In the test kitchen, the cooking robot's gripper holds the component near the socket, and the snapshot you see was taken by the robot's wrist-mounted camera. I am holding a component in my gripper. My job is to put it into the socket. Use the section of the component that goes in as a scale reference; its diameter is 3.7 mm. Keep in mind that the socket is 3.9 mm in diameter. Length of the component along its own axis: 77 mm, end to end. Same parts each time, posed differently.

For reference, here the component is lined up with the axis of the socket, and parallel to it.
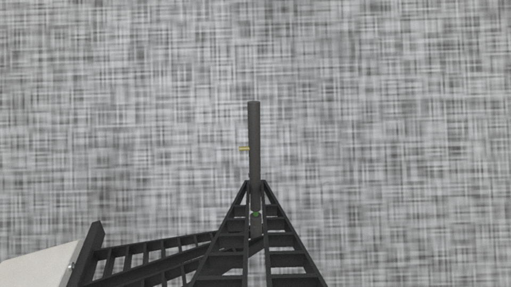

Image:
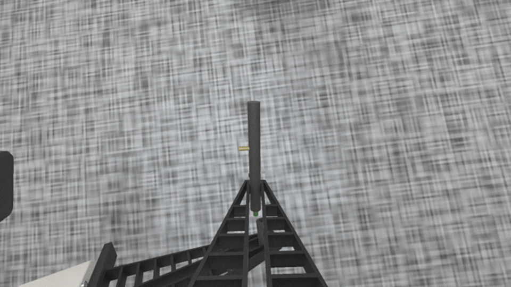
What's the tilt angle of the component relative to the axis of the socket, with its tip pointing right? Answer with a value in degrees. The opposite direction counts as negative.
-5
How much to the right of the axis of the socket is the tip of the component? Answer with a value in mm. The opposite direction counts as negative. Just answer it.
-3.6
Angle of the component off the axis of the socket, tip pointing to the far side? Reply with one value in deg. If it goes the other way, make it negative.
7
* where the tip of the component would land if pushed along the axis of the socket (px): [256, 220]
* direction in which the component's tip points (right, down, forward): [0.01, 0.93, 0.36]

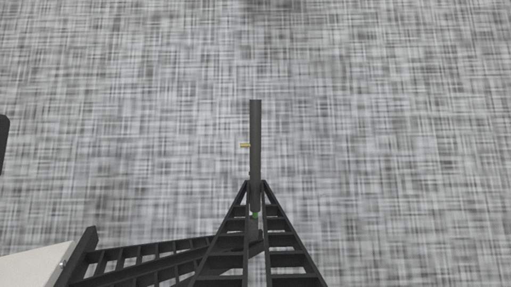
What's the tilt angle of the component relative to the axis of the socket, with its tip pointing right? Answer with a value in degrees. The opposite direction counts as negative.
0
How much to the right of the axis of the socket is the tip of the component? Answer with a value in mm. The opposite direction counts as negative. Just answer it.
1.9
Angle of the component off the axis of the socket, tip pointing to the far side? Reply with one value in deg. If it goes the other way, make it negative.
0
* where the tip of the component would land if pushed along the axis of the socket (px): [255, 220]
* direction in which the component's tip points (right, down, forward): [0.00, 0.98, 0.22]

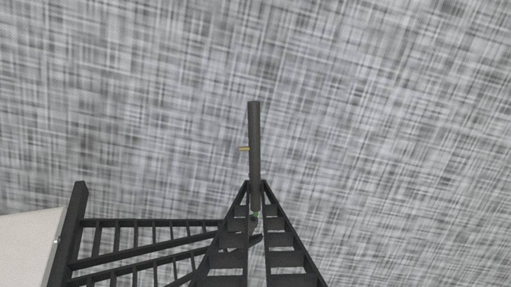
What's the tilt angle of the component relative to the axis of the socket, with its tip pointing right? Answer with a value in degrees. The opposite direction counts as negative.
20
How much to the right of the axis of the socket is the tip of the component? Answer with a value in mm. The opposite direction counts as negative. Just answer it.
0.7
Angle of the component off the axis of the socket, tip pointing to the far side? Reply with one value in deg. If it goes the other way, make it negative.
-13
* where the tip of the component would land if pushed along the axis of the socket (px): [254, 217]
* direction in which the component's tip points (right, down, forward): [0.01, 0.93, 0.36]

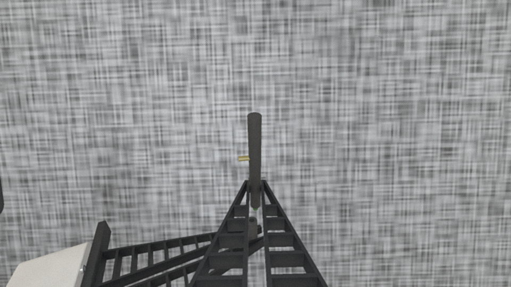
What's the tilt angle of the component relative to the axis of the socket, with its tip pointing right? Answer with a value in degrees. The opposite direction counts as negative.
0
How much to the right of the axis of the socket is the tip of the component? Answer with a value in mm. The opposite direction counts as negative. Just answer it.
2.9
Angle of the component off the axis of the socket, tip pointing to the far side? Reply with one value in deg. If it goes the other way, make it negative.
12
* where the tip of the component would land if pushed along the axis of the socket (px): [255, 219]
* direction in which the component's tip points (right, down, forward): [0.00, 0.78, 0.63]
